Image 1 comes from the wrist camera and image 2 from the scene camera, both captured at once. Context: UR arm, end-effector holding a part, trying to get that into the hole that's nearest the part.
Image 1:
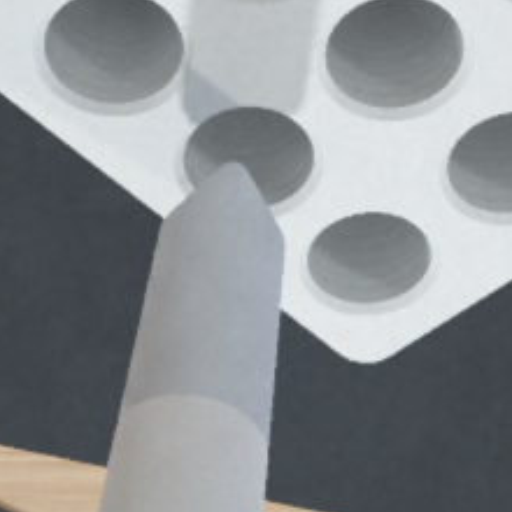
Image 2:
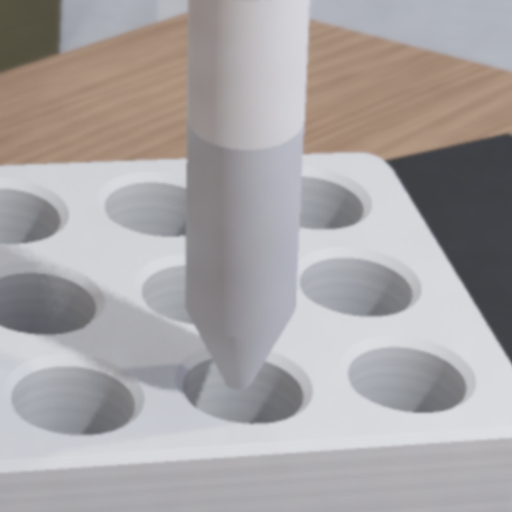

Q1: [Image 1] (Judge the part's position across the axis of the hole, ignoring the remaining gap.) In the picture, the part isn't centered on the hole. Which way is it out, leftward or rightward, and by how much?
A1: Leftward, 3.0 mm
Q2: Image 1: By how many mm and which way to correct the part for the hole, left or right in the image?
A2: 3.0 mm right
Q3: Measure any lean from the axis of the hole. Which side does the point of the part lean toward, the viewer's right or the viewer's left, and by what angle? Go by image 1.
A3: The viewer's right, 6.5°
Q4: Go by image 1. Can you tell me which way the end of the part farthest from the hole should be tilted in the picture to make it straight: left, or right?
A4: Right
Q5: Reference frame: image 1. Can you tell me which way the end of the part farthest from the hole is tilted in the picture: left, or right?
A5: Left
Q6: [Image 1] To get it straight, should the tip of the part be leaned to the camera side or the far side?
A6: Lean it 2.8° to the camera side.
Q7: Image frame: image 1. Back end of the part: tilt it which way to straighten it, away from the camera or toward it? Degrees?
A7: Away from the camera, 2.8°
